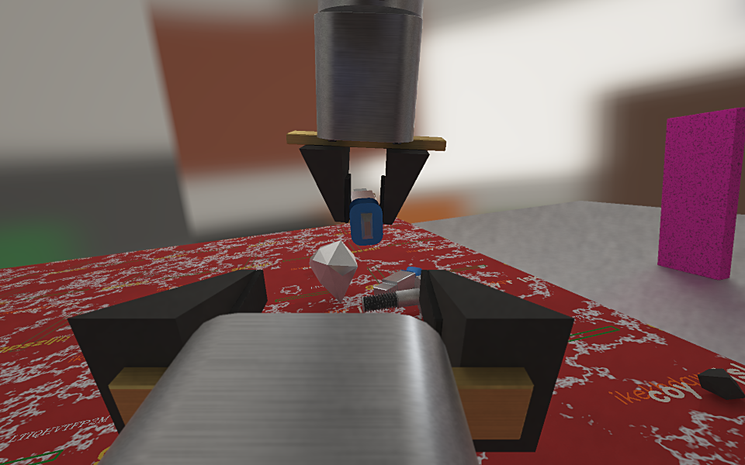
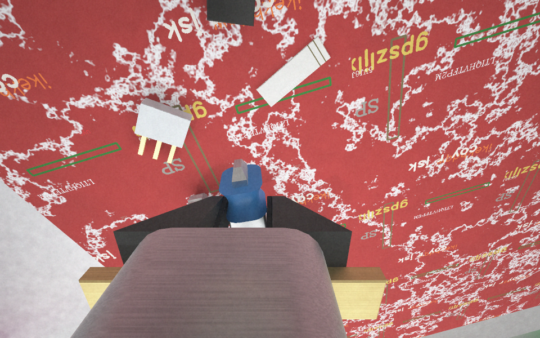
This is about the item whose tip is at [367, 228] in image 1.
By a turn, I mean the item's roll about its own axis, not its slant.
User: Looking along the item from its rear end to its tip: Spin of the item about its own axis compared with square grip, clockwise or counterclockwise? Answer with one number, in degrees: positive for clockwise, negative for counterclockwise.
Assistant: 4.9
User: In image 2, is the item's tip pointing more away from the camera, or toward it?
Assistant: Toward
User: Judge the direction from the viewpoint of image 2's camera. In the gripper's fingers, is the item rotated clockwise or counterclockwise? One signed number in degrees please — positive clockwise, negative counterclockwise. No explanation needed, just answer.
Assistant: -4.9
